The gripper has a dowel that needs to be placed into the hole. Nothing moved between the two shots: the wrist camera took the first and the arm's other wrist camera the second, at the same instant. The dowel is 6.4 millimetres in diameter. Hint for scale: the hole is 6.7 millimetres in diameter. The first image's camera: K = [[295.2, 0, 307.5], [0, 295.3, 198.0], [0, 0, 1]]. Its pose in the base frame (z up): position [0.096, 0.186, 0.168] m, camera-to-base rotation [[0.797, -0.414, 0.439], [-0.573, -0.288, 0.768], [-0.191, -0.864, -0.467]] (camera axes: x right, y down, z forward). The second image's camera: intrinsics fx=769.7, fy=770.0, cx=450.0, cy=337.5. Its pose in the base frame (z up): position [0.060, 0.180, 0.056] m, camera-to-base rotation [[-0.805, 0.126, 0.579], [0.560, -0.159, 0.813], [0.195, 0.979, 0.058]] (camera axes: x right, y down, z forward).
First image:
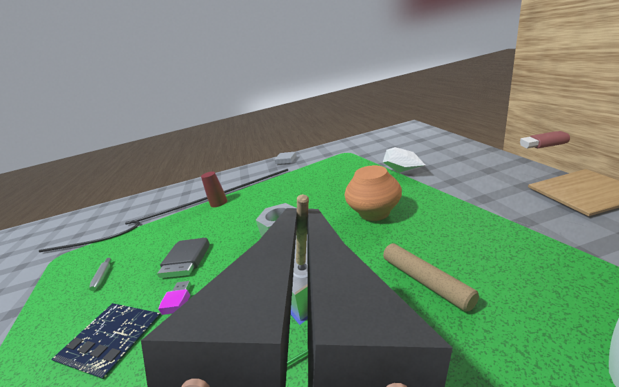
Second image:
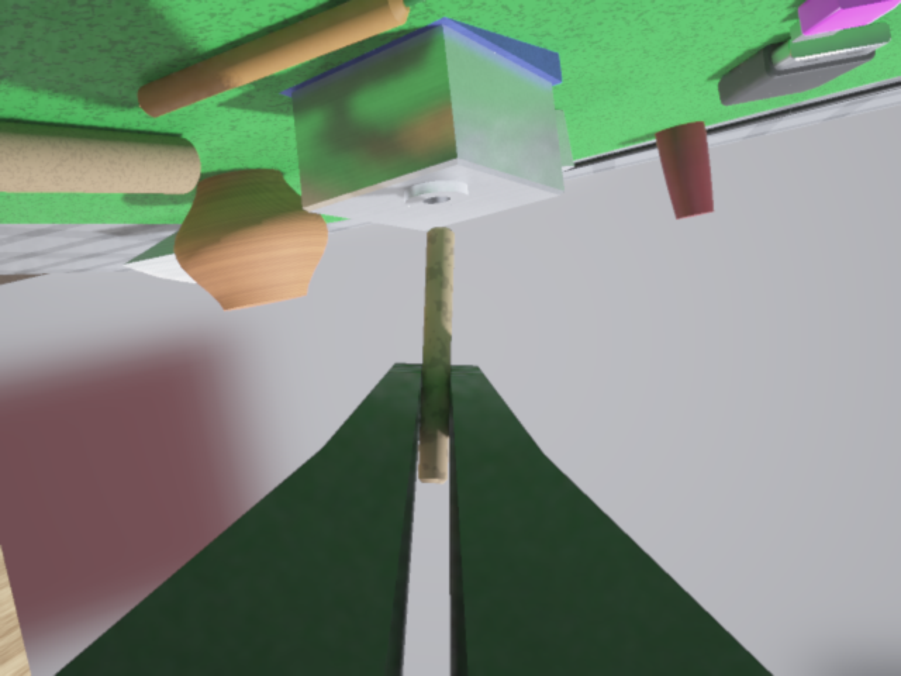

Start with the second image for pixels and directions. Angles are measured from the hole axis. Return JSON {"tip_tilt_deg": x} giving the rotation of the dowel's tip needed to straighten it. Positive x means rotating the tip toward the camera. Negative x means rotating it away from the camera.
{"tip_tilt_deg": 7}
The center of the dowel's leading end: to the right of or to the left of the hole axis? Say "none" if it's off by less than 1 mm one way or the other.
none
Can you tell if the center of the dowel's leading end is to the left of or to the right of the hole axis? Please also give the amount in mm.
Right, 0.3 mm
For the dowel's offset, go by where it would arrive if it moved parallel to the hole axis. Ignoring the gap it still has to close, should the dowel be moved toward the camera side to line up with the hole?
No
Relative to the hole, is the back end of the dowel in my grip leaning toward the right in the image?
No
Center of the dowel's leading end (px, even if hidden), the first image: (300, 261)
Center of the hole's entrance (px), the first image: (302, 266)
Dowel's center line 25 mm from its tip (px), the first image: (301, 237)
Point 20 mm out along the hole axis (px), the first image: (298, 245)
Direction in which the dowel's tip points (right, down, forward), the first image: [-0.04, 0.75, 0.67]
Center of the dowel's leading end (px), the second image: (440, 229)
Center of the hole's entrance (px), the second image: (436, 200)
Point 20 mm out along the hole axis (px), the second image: (445, 284)
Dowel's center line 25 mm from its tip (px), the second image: (437, 336)
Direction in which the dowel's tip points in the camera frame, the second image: [0.03, -0.98, 0.18]
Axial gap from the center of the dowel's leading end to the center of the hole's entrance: 7.5 mm
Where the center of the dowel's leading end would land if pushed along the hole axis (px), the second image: (437, 197)
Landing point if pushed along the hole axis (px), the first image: (302, 269)
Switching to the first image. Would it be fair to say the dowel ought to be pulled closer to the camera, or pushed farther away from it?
pushed
